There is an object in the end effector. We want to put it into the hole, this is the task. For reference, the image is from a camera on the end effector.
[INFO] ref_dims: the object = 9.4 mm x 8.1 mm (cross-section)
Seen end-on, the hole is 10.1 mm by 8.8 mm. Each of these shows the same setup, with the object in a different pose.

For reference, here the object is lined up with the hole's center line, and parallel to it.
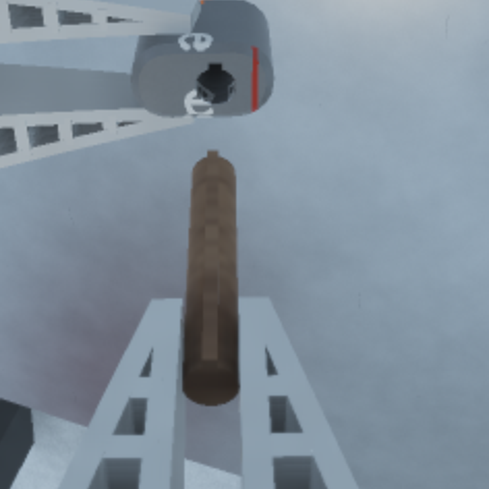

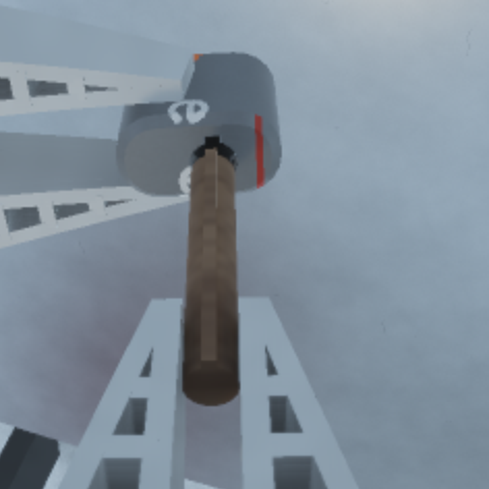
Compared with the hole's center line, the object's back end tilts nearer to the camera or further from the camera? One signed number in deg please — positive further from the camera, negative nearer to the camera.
0

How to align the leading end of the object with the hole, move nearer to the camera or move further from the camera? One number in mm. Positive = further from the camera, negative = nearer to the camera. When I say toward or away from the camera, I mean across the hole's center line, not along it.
0.0

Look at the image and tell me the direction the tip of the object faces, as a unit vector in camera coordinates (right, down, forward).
[-0.03, -0.71, 0.70]

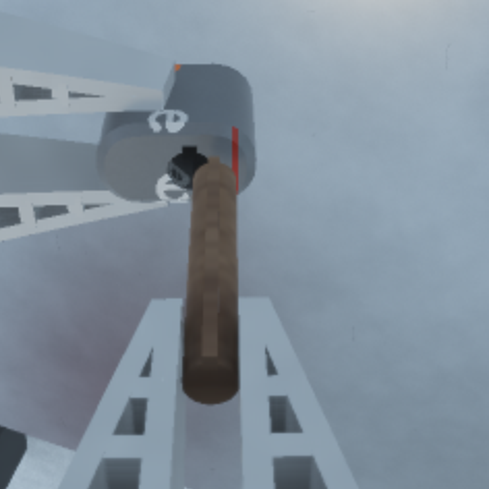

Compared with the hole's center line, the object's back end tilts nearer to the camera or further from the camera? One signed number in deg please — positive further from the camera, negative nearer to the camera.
-2

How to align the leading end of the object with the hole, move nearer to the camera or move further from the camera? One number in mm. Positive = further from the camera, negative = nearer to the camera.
2.8

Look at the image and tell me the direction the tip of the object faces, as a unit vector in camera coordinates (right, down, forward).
[-0.02, -0.68, 0.73]

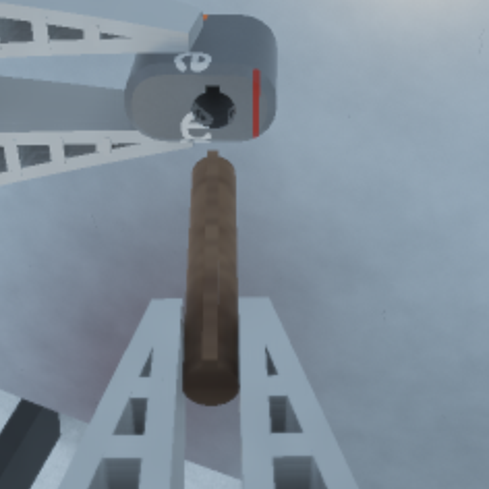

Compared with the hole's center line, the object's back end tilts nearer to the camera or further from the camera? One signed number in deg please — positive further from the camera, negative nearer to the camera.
0

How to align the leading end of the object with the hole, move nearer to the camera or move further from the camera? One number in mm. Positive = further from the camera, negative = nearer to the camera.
-1.6

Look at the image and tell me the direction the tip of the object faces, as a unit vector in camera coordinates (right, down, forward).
[-0.03, -0.71, 0.70]

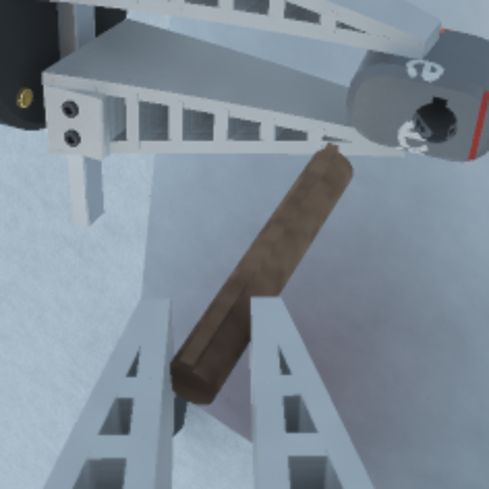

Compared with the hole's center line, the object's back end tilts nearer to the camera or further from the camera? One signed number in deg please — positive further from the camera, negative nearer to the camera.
10

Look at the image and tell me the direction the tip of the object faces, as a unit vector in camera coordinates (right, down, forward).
[0.43, -0.71, 0.56]

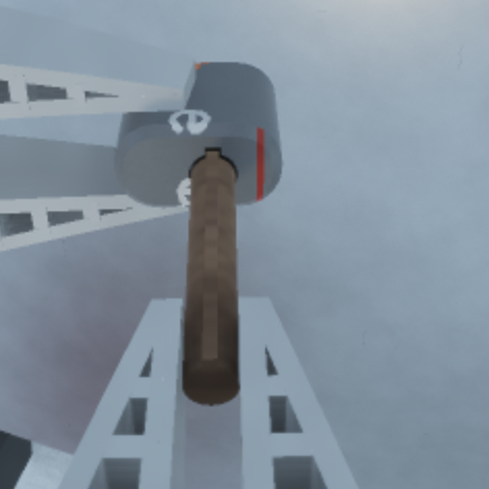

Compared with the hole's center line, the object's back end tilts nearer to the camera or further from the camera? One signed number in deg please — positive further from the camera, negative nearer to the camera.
0

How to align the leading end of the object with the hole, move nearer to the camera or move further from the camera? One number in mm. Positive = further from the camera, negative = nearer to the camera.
-0.2

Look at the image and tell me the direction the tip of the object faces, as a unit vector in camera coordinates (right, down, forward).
[-0.03, -0.70, 0.71]

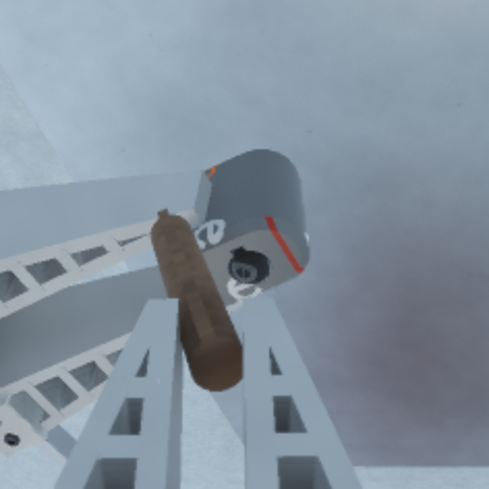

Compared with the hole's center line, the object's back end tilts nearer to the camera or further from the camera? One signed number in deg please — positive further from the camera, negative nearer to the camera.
-17

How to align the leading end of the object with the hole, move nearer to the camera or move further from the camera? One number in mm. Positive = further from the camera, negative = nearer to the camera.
12.0

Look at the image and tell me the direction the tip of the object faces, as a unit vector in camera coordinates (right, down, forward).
[-0.21, -0.46, 0.86]

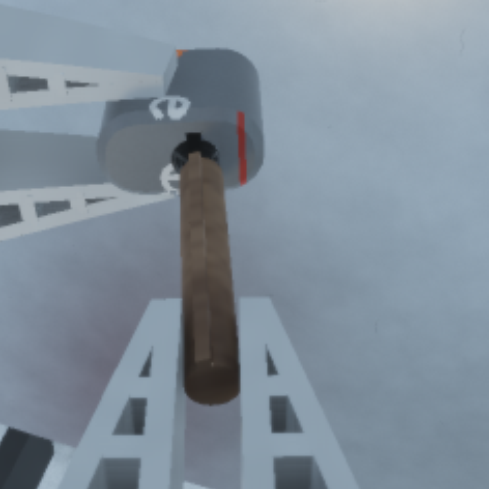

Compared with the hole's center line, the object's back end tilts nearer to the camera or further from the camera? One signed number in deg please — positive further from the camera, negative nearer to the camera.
-1

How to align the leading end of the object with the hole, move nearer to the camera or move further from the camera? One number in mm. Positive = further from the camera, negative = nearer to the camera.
-2.4

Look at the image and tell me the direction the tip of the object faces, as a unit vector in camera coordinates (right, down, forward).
[-0.08, -0.70, 0.71]
